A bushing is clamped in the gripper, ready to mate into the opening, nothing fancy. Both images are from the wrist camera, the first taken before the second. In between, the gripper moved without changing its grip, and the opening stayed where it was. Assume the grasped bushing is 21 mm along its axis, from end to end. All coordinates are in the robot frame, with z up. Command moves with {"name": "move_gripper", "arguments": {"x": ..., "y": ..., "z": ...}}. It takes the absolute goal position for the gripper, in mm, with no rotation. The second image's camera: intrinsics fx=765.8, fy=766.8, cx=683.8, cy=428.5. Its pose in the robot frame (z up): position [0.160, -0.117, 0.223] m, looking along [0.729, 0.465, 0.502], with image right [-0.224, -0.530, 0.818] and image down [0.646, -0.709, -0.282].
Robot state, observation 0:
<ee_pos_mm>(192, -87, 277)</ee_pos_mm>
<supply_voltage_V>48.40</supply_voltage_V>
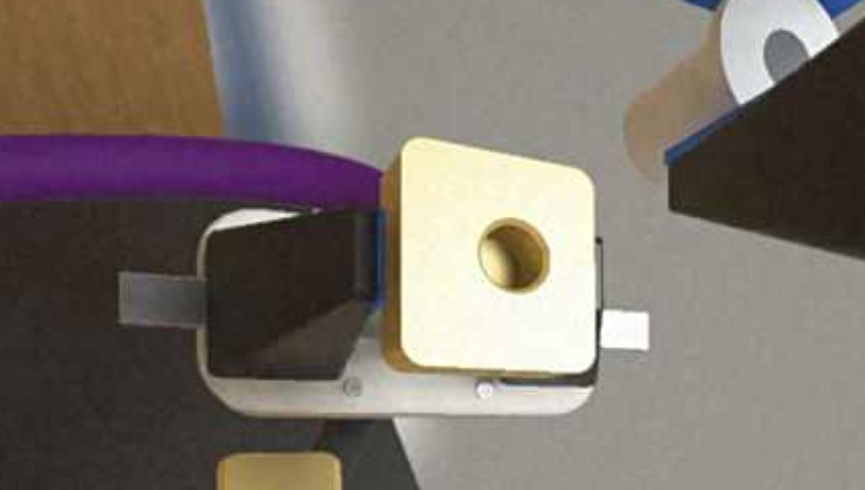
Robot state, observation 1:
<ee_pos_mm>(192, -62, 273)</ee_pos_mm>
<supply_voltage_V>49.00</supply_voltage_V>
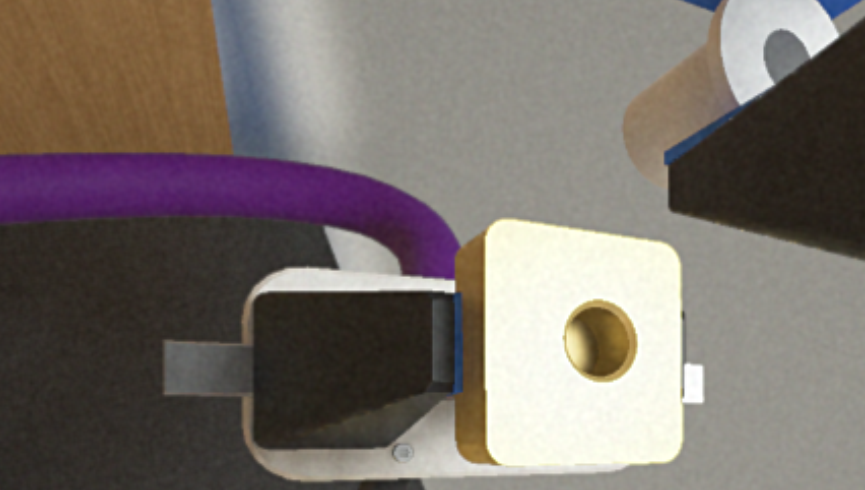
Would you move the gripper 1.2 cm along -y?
{"name": "move_gripper", "arguments": {"x": 192, "y": -74, "z": 273}}
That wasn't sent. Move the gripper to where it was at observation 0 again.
{"name": "move_gripper", "arguments": {"x": 192, "y": -87, "z": 277}}
